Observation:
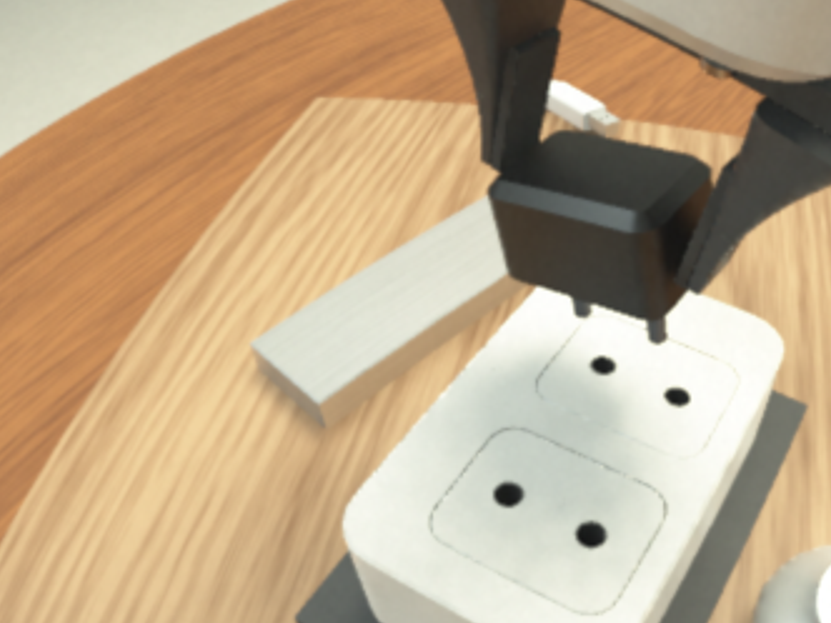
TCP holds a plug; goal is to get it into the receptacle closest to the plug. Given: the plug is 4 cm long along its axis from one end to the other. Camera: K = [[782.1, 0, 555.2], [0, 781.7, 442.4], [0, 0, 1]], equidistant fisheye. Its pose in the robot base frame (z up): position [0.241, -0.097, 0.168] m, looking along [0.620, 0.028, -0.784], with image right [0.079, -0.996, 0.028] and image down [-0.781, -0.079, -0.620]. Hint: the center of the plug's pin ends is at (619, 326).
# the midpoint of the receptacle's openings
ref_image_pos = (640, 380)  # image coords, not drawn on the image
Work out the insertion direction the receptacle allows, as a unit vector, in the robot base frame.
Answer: [0.00, 0.00, -1.00]

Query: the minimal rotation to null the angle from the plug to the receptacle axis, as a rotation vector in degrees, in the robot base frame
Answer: [11, -1, 0]

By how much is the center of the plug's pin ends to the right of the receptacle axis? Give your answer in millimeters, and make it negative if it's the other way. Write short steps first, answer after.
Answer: Lower end at (619, 326), receptacle at (640, 380)
Gap along the axis ≈ 16.4 mm
Pushed straight in, it lands at (613, 378)
Its miss has a component of 26.6 px to the left
Scale that way ≈ 4.34 px/mm
Offset = 26.6 / 4.34 = 6.1 mm
Answer: -6.1

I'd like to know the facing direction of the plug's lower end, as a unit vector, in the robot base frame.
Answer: [-0.02, -0.19, -0.98]

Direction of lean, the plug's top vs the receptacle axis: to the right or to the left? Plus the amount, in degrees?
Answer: 11° left

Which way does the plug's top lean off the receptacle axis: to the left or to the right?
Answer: left

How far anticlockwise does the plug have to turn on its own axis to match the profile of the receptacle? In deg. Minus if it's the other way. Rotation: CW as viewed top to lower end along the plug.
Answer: 6

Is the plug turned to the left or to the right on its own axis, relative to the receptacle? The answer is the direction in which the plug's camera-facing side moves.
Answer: left

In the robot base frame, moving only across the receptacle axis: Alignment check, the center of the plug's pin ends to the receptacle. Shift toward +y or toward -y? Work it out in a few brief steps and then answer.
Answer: Move to the right ≈ 6.1 mm, along [-0.08, -1.00, 0.00]
Move away from the viewer ≈ 0.5 mm, along [1.00, -0.08, 0.00]
y: 6.1 × -1.0 + 0.5 × -0.08 = -6.1 mm
Answer: -y
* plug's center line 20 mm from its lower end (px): (608, 251)
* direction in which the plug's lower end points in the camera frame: [0.16, 0.64, 0.75]
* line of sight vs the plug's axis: 49°
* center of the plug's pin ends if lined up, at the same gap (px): (648, 328)
